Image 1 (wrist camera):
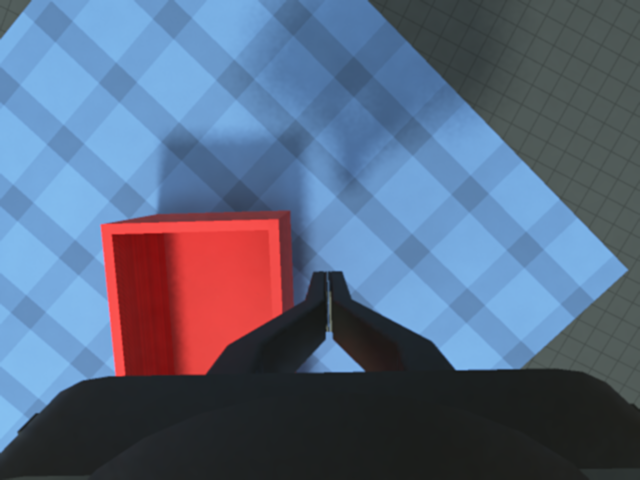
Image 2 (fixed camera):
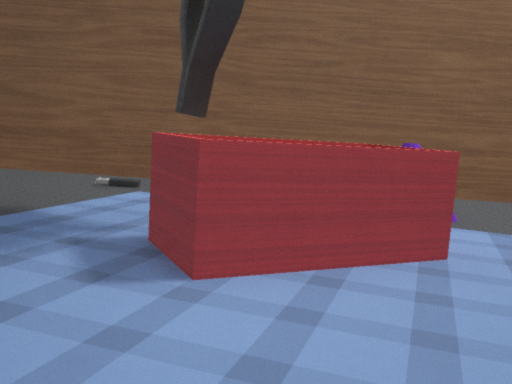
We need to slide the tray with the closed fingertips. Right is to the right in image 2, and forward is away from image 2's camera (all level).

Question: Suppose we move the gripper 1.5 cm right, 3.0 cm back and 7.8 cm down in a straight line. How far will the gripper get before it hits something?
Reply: About 3.1 cm
